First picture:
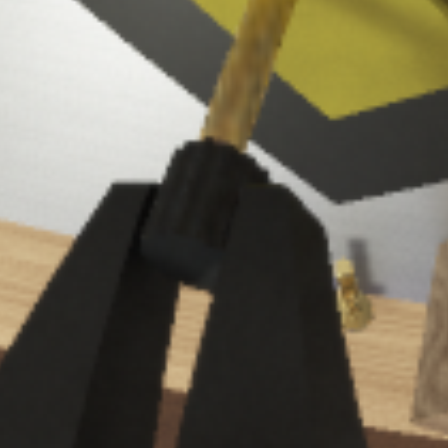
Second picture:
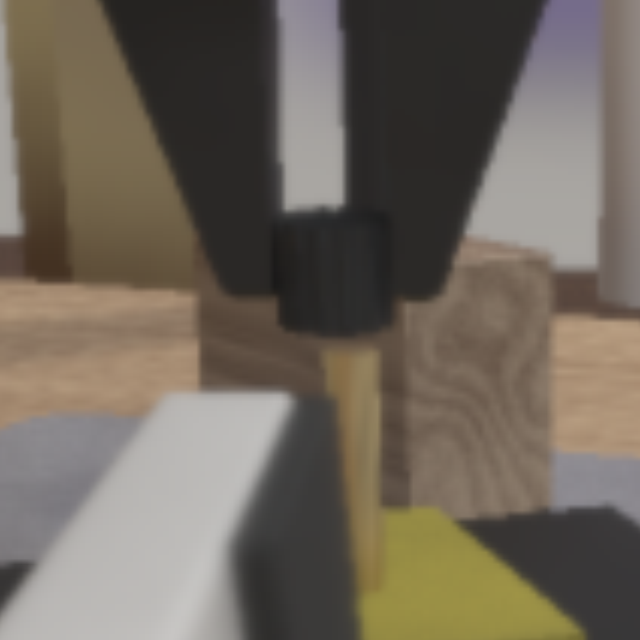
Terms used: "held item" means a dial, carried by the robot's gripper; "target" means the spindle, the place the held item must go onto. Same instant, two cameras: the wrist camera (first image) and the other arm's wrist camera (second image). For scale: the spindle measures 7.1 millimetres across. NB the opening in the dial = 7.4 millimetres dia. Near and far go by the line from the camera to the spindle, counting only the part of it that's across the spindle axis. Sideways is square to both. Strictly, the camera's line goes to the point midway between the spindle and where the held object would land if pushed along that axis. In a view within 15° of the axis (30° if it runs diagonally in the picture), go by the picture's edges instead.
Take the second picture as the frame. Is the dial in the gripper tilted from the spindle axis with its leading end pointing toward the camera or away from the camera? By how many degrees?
away, 5 degrees
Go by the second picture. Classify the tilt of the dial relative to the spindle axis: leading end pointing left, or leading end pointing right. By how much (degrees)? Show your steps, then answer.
Leading end at (337,323)
10 mm back along its center line: (334,249)
If it were straight, that would be at (335,248)
The difference has a component of 1.1 px left
At about 7.73 px/mm, that's 1.1 / 7.73 = 0.1 mm
Its tail end leans asin(0.1 / 10) = 1° that way, so its leading end points right
Answer: right, 1 degree
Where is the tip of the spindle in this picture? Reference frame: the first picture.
(220,151)
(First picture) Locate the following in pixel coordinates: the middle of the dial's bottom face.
(223,173)
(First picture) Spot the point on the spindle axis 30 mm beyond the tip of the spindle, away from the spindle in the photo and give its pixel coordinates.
(162,358)
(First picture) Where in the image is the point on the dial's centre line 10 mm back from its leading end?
(201,236)
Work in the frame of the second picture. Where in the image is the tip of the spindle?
(350,348)
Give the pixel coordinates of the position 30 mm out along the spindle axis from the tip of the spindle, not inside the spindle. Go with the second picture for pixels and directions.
(343,119)
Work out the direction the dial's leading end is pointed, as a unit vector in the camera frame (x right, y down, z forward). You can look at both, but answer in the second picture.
[-0.03, 0.93, 0.37]
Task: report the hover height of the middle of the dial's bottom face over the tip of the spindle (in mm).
3.3 mm
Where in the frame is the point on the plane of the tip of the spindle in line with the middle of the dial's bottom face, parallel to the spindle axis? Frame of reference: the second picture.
(338,348)
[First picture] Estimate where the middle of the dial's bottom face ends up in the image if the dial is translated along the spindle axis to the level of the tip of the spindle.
(230,152)
